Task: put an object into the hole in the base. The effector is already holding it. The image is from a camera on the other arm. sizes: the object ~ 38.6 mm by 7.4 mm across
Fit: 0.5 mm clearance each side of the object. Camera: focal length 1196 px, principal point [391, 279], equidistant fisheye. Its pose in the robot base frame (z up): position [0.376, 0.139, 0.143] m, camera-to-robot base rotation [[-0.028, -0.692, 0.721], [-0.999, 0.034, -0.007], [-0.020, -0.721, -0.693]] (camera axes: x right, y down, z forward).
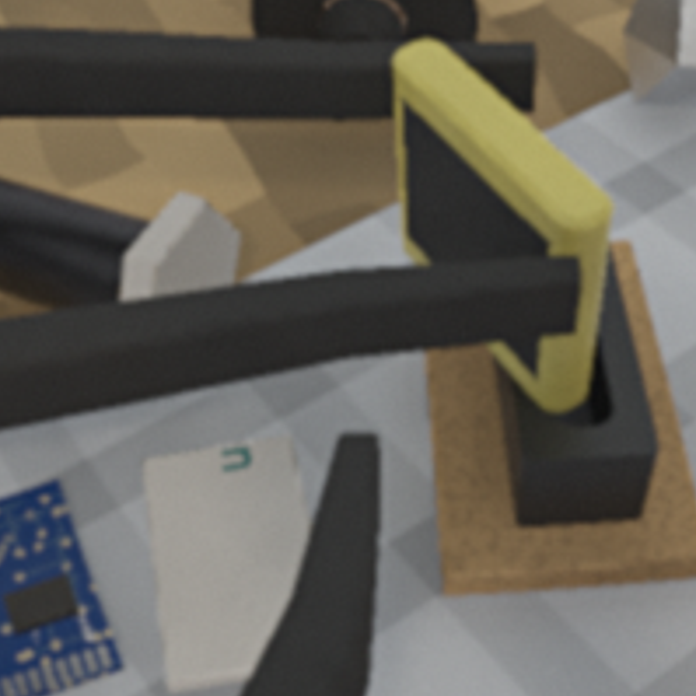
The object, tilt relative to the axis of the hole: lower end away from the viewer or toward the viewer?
Away

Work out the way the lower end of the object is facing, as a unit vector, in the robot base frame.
[0.08, -0.02, -1.00]

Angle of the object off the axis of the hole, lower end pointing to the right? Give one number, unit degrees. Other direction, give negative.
0

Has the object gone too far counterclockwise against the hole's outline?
Yes

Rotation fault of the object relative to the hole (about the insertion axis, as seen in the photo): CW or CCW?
CCW

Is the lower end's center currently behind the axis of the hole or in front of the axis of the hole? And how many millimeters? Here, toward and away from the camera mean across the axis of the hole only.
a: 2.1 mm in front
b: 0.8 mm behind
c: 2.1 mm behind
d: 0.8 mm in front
a

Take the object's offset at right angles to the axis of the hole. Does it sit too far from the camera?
No.

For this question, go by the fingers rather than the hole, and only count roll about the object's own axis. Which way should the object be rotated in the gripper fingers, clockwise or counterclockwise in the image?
Clockwise

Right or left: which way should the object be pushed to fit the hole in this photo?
It should be pushed to the right.

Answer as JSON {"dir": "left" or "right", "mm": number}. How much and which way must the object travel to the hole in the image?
{"dir": "right", "mm": 10.9}

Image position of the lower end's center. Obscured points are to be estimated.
[489, 317]

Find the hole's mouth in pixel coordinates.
[566, 319]

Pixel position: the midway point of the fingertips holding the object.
[553, 176]

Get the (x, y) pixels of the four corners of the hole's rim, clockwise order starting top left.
[521, 229], [574, 227], [617, 425], [556, 428]

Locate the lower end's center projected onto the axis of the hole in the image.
[567, 313]

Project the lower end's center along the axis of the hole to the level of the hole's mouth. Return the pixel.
[489, 323]
